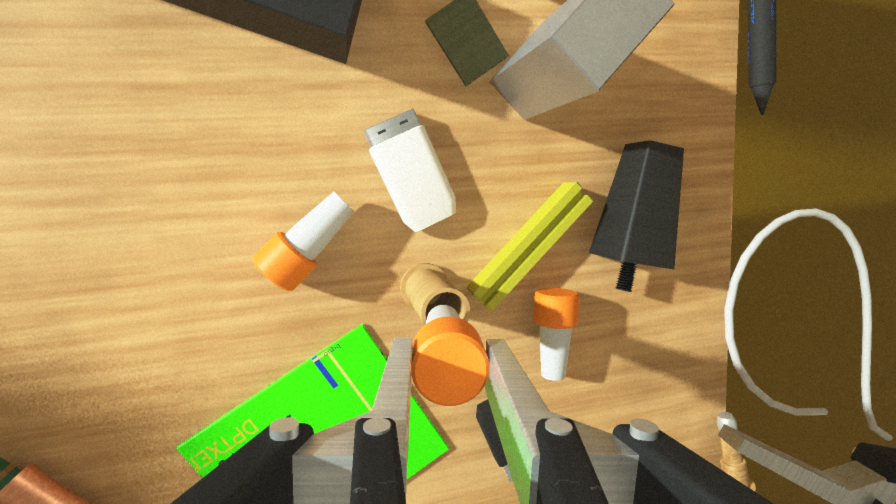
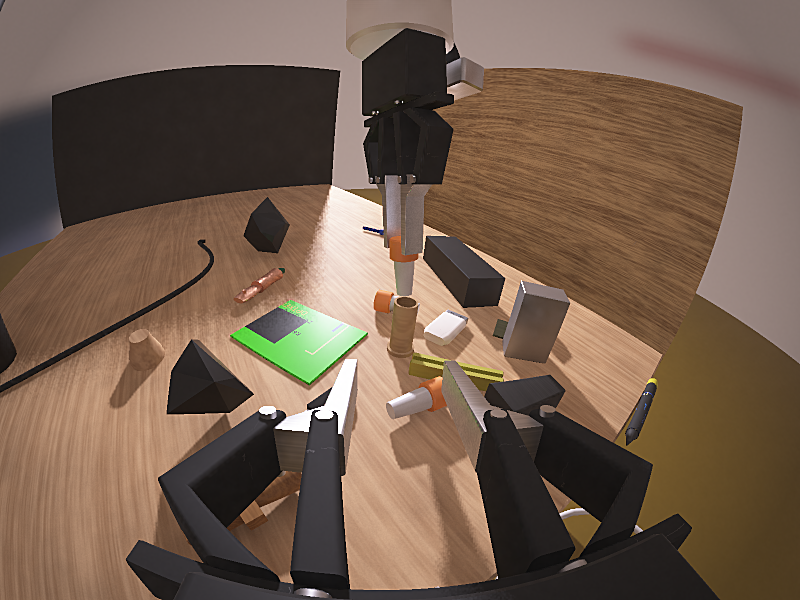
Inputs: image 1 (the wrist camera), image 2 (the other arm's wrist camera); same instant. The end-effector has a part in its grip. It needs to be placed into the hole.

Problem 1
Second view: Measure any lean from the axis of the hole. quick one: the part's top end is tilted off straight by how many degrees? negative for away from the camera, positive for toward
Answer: -7°
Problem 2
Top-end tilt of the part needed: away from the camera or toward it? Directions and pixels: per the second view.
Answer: The top end needs tilting 7° toward the camera.
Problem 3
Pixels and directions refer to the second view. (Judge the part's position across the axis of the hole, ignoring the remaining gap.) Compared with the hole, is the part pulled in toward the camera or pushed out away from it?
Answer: Pushed out
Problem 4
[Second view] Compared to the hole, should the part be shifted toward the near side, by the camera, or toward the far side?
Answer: Toward the near side, 1.4 mm.
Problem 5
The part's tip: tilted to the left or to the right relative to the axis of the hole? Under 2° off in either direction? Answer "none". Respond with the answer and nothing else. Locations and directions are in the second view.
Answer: right
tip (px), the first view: [443, 320]
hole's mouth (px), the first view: [446, 312]
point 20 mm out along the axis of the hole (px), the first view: [459, 328]
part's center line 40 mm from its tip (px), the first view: [450, 368]
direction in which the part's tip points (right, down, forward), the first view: [-0.06, -0.17, 0.98]
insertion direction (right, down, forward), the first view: [-0.23, -0.13, 0.96]
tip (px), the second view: [404, 293]
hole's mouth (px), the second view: [406, 302]
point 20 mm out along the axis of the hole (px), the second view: [409, 277]
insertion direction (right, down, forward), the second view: [-0.10, 0.87, 0.49]
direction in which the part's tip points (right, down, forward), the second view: [0.01, 0.93, 0.37]
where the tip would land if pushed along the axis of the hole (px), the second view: [403, 300]
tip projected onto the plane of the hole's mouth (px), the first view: [439, 315]
